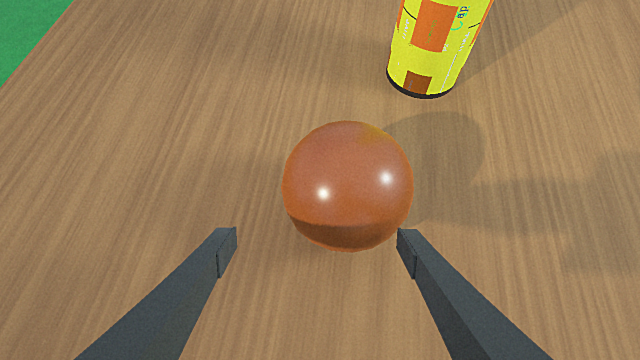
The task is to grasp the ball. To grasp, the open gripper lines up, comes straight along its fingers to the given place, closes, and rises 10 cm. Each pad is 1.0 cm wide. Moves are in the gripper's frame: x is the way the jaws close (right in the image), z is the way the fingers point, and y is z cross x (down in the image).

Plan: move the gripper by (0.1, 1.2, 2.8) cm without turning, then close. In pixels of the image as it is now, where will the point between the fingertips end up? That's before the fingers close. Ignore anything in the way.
(319, 236)

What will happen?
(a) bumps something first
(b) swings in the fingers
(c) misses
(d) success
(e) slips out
a
